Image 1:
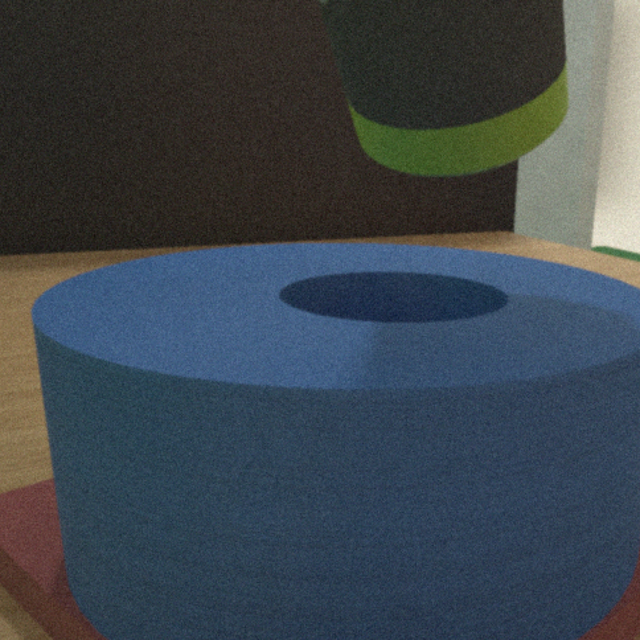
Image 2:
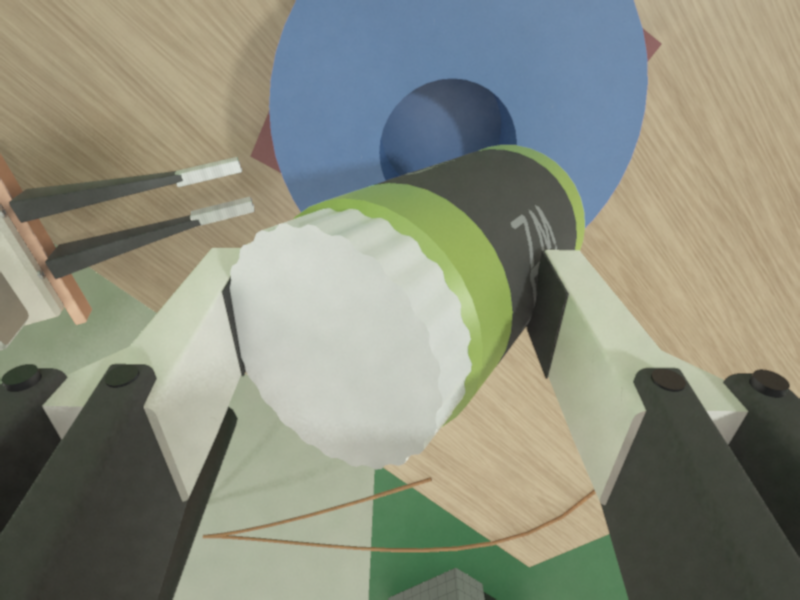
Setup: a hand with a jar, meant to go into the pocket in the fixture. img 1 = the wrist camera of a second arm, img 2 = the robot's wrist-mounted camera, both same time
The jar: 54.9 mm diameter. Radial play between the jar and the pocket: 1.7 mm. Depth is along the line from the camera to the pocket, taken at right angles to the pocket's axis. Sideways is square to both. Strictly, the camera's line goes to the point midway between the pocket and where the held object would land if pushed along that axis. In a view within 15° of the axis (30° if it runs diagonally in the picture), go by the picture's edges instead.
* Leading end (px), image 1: x=463, y=119
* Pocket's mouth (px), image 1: x=395, y=293
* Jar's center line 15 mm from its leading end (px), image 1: x=453, y=64
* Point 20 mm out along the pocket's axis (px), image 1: x=396, y=214
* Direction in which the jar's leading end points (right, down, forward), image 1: [0.16, 0.67, 0.73]
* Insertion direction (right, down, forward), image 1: [-0.04, 0.95, 0.30]
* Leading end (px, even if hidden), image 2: x=506, y=223
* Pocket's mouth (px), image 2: x=447, y=153
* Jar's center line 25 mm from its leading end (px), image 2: x=479, y=242
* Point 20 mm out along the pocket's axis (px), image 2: x=452, y=168
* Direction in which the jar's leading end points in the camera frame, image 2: [0.53, -0.38, 0.76]
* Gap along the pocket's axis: 43.4 mm
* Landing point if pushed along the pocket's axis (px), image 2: x=487, y=182
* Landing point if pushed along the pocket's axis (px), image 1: x=456, y=283

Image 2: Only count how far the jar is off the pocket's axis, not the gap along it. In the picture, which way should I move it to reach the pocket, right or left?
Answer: left

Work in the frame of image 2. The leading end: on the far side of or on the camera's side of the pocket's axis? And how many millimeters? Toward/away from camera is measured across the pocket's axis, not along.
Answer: 19.4 mm to the far side

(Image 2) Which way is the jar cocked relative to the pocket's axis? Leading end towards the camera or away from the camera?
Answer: Away

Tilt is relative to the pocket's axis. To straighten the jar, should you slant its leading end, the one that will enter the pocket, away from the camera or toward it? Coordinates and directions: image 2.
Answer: toward

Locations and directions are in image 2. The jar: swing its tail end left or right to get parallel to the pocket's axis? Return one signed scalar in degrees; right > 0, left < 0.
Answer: 25

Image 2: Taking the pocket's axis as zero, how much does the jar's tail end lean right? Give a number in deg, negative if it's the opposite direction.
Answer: -25
